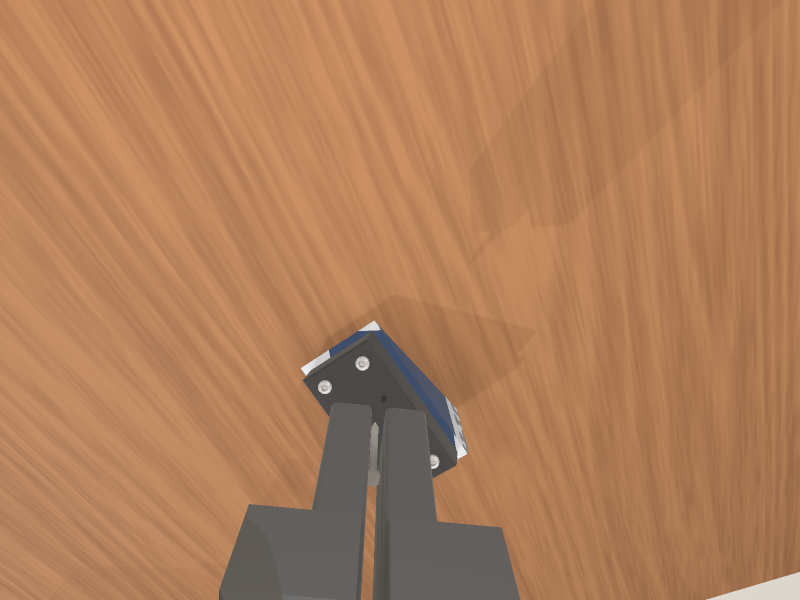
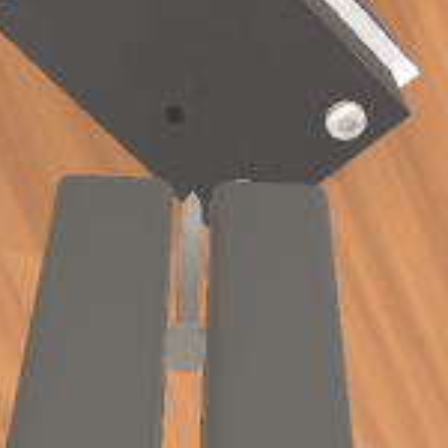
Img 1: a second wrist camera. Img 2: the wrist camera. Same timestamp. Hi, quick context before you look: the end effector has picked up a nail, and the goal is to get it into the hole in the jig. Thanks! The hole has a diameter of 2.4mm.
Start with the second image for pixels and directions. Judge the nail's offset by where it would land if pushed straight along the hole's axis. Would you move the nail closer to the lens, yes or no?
No

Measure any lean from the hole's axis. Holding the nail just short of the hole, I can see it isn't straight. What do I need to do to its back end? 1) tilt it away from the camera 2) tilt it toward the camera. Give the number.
1

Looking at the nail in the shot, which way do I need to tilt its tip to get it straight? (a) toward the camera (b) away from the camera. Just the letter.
a

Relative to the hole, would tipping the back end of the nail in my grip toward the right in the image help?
Yes

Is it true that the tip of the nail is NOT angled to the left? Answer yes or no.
yes
